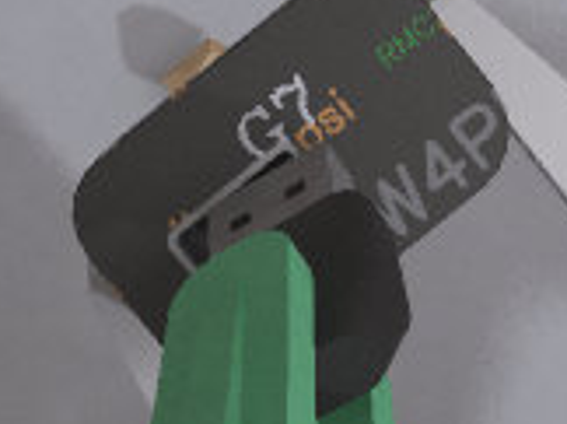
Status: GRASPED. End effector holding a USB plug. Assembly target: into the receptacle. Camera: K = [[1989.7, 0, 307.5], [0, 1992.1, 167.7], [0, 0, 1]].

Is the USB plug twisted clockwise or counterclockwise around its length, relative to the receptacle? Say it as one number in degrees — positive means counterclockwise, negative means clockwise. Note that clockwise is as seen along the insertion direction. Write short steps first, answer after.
Across its tip, its midline runs from (220, 227) to (338, 157)
Matched to the receptacle, that would run from (224, 232) to (334, 152)
So it's rolled about 6° clockwise
Final answer: -6

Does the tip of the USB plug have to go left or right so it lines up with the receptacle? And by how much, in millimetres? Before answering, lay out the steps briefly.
Tip at (278, 192), receptacle at (248, 216)
Gap along the axis ≈ 1.8 mm
Pushed straight in, it lands at (278, 190)
Its miss has a component of 30.3 px right
Scale that way ≈ 11.62 px/mm
Offset = 30.3 / 11.62 = 2.6 mm
Final answer: Left, 2.6 mm

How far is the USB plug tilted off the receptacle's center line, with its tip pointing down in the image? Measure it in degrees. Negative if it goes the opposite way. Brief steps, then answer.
Tip at (278, 192)
10 mm back along its center line: (286, 251)
If it were straight, that would be at (280, 204)
The difference has a component of 48.3 px down in the image
At about 12.37 px/mm, that's 48.3 / 12.37 = 3.9 mm
Its back end leans asin(3.9 / 10) = 23° that way, so its tip points up in the image
Final answer: -23

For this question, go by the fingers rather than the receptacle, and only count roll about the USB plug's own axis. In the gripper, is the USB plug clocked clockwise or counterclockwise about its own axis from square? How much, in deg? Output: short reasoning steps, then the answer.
Across its tip, its midline runs from (220, 227) to (338, 157)
Square in the fingers, that would run from (219, 227) to (338, 157)
So it's rolled about 0°
Final answer: 0 degrees

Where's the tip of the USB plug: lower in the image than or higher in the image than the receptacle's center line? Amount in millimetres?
Higher, 2.2 mm

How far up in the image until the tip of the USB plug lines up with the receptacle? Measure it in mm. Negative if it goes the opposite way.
-2.2
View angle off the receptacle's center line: 6 degrees
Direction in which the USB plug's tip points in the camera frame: [-0.07, -0.46, 0.88]
